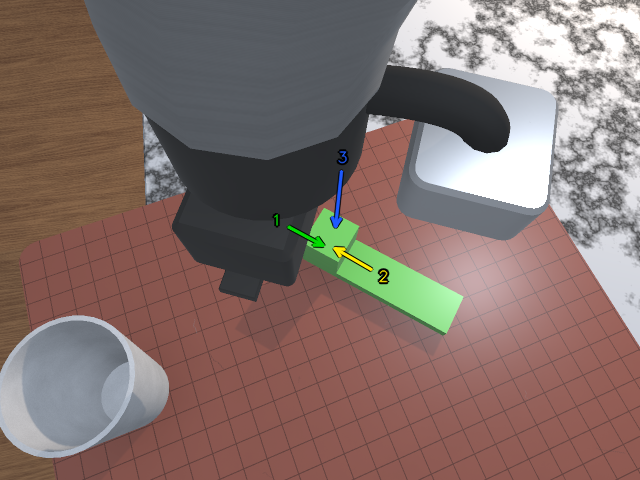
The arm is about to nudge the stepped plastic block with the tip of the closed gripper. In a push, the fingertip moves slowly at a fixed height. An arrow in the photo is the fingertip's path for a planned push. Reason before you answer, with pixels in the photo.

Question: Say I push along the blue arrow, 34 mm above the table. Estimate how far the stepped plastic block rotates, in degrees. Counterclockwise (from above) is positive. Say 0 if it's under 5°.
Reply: Center of mass: [360, 262]
Path: [341, 171] to [335, 226]
Looking along the push, its line passes 25 mm right of the center of mass.
Pushing on the right turns it counterclockwise.
Answer: 10
